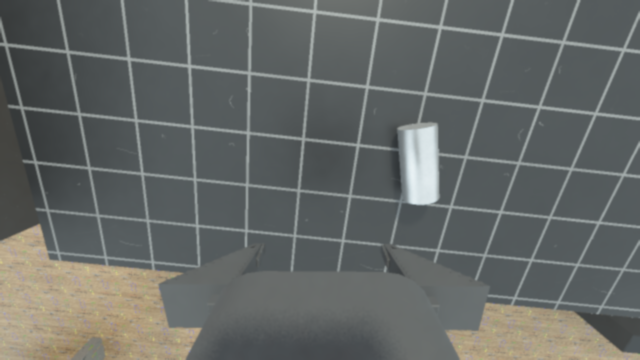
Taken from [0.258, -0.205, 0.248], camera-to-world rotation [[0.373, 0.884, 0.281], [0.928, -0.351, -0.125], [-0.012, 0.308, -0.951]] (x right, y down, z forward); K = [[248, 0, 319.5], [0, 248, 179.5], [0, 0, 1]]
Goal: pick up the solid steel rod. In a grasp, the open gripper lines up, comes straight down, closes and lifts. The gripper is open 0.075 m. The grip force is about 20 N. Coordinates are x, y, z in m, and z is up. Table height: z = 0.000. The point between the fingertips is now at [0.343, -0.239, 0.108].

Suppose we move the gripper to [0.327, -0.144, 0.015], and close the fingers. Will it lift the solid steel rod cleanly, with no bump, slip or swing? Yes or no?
Yes

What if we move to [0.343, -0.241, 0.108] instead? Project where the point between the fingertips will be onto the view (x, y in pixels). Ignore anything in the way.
[320, 248]

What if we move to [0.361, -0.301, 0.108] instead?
[250, 296]

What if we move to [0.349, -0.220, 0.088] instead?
[350, 230]

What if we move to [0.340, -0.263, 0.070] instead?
[294, 226]

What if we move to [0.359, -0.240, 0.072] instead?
[328, 237]

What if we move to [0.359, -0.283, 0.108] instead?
[272, 285]

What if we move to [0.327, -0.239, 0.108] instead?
[313, 227]

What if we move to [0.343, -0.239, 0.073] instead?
[322, 222]
